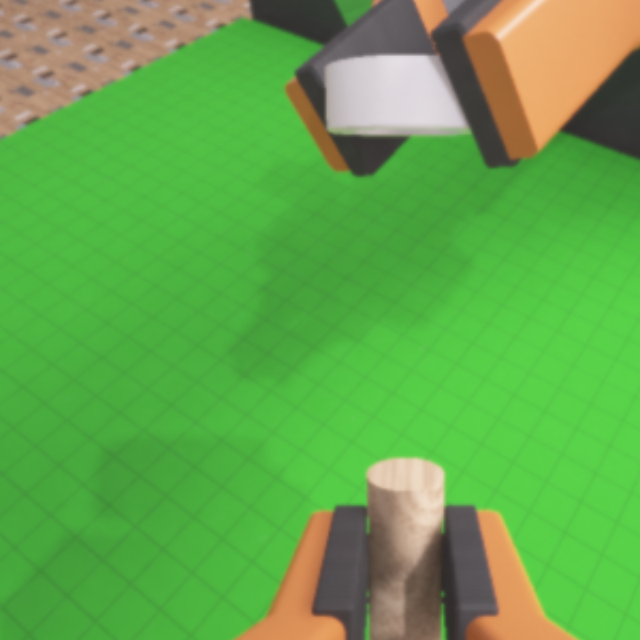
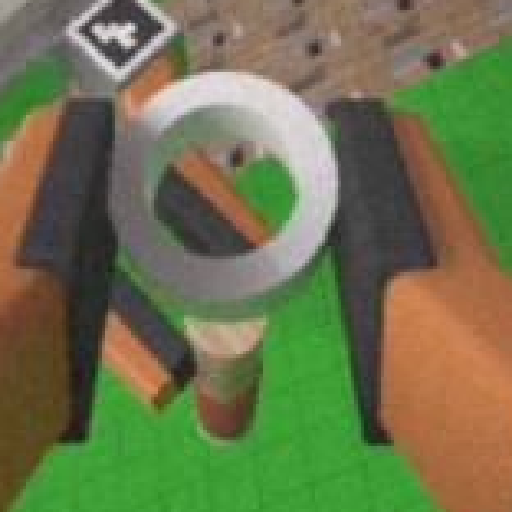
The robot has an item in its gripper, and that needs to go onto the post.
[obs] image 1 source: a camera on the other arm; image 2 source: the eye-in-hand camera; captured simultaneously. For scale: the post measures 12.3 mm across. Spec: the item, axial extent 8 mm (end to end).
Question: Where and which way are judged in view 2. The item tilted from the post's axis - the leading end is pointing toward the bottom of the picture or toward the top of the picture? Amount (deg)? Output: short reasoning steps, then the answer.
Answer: Leading end at [225, 207]
10 mm back along its center line: [220, 169]
If it were straight, that would be at [225, 174]
The difference has a component of 5.1 px toward the top of the picture
At about 10.22 px/mm, that's 5.1 / 10.22 = 0.5 mm
Its back end leans asin(0.5 / 10) = 3° that way, so its leading end points toward the bottom of the picture
So: 3° down
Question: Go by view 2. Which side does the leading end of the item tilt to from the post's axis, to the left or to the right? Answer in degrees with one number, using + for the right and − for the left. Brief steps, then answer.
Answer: Leading end at [225, 207]
10 mm back along its center line: [220, 169]
If it were straight, that would be at [225, 174]
The difference has a component of 5.4 px to the left
At about 10.23 px/mm, that's 5.4 / 10.23 = 0.5 mm
Its back end leans asin(0.5 / 10) = 3° that way, so its leading end points to the right
So: 3
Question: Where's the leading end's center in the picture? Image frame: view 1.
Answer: [408, 132]
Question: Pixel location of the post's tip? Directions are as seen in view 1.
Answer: [405, 473]
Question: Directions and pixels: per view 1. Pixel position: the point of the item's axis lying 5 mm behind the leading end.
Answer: [408, 94]
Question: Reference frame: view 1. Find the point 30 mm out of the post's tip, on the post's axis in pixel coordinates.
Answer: [405, 285]
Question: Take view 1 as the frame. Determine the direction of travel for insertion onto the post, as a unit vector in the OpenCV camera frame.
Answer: [0.00, 0.98, 0.21]
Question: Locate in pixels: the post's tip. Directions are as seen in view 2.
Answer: [225, 311]
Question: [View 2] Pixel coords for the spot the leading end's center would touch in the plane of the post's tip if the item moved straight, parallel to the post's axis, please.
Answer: [225, 316]
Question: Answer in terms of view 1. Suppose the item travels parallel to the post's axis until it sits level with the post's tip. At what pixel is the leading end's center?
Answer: [408, 472]
